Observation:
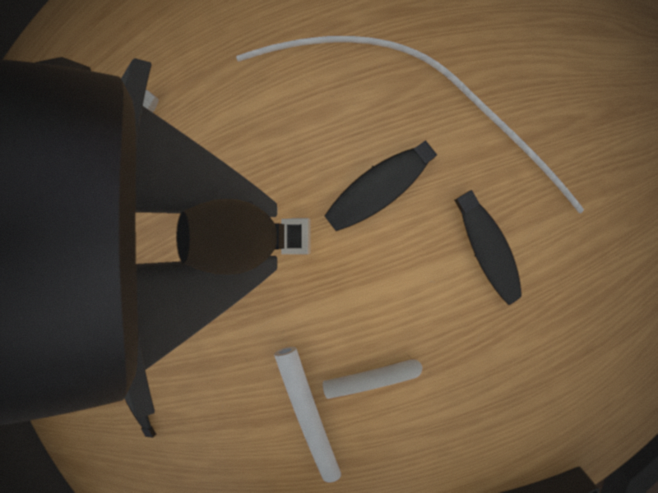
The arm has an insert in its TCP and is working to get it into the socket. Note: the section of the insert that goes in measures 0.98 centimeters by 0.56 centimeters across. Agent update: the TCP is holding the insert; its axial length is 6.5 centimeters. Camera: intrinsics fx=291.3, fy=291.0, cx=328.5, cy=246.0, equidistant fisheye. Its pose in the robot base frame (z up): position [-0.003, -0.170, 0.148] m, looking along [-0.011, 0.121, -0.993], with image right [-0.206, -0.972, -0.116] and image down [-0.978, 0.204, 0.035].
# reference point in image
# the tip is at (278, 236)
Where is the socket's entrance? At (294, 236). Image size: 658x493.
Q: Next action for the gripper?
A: It's lined up and straight, so slide it straight in.
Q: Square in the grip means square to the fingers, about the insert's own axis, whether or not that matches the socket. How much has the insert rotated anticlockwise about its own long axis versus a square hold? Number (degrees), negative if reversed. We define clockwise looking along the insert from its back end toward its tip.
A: 0
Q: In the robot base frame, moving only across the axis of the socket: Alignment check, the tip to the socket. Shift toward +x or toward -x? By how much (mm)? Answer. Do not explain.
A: 0 mm
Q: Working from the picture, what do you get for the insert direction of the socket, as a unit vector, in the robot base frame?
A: [0.00, 0.00, -1.00]
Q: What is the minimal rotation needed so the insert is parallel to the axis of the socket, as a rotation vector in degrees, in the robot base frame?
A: [0, 0, 0]
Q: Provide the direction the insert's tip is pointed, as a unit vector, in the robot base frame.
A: [0.00, 0.00, -1.00]
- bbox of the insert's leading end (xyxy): [271, 224, 284, 248]
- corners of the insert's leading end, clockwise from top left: (271, 224), (284, 224), (284, 248), (271, 247)
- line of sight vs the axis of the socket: 13 deg
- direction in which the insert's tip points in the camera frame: [0.12, -0.04, 0.99]
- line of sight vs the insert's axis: 17 deg
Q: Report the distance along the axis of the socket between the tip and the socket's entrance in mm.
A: Can't tell exactly when looking along the axis: about 20 to 35 mm. A side view would help.
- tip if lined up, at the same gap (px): (278, 236)
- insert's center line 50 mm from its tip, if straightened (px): (218, 236)
